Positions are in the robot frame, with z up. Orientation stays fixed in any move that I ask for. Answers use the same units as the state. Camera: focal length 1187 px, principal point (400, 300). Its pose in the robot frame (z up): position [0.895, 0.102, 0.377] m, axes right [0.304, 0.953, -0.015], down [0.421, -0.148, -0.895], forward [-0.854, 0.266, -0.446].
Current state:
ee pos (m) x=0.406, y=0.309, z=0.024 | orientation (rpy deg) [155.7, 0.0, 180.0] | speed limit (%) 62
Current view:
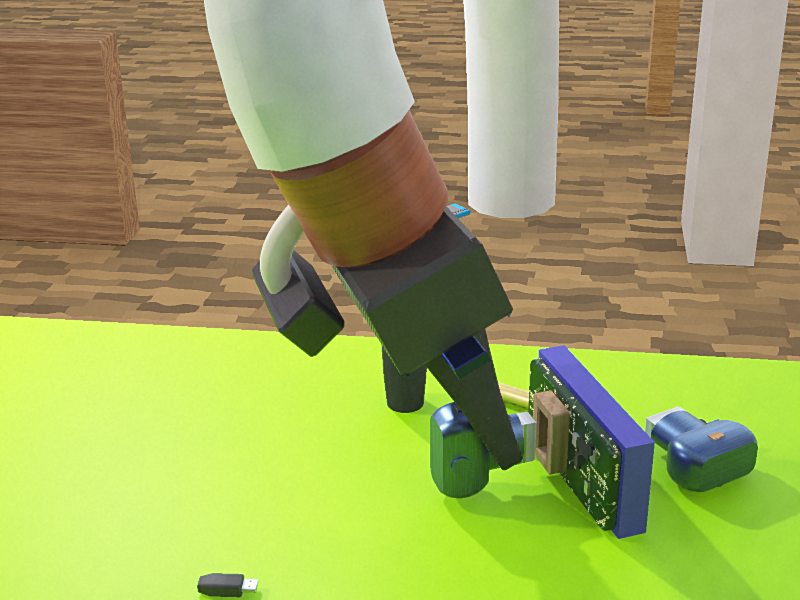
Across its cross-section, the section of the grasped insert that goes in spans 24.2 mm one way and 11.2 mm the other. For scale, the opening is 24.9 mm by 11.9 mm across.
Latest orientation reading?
[155.7, 0.0, 180.0]
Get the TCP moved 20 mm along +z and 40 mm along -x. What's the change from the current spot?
x=-0.040, y=0.000, z=0.020
